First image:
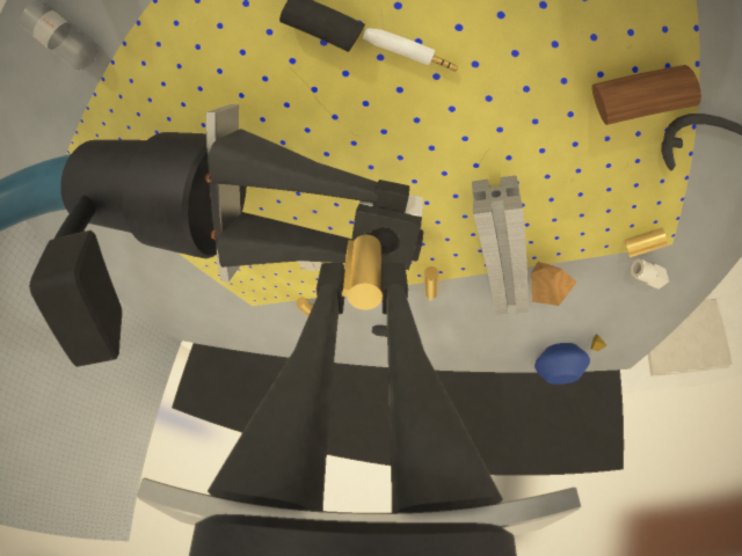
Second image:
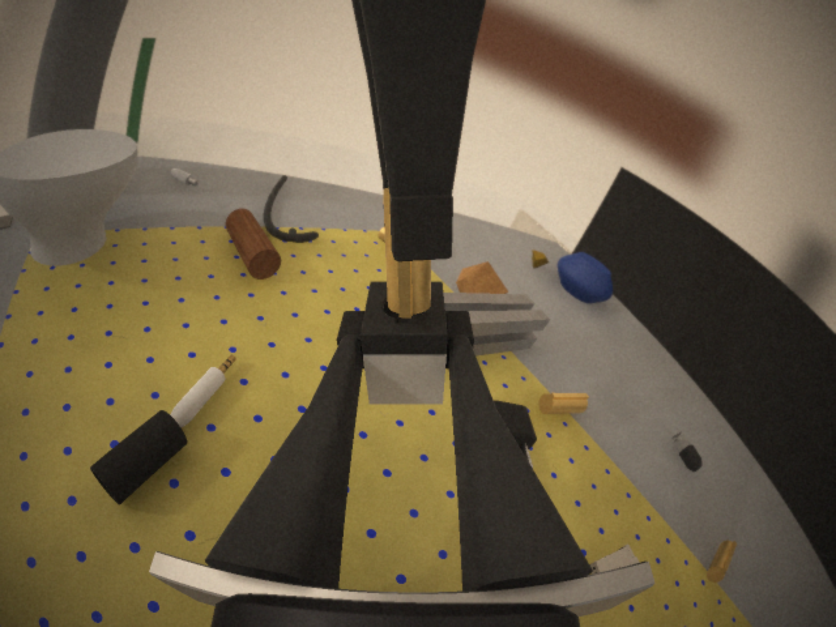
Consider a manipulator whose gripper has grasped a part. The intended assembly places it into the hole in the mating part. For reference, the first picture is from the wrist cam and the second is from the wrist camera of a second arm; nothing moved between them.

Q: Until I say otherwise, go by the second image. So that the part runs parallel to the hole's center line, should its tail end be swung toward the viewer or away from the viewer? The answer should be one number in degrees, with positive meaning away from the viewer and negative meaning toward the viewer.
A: -9
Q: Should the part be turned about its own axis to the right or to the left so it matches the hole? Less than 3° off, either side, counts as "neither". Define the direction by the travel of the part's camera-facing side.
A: right
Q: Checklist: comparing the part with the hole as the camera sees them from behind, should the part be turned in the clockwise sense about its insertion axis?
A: No
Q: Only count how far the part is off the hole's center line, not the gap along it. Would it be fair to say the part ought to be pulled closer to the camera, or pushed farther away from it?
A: pushed
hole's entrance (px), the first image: [383, 241]
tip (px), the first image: [366, 247]
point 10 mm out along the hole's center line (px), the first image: [380, 253]
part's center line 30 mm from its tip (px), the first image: [365, 288]
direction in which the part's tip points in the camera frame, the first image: [0.01, -0.61, 0.79]
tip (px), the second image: [409, 304]
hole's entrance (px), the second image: [405, 304]
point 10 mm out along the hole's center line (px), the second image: [404, 278]
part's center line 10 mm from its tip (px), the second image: [408, 274]
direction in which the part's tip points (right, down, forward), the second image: [0.01, 0.88, 0.47]
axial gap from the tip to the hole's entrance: 5.1 mm
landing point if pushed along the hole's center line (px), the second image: [409, 317]
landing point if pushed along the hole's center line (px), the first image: [368, 241]
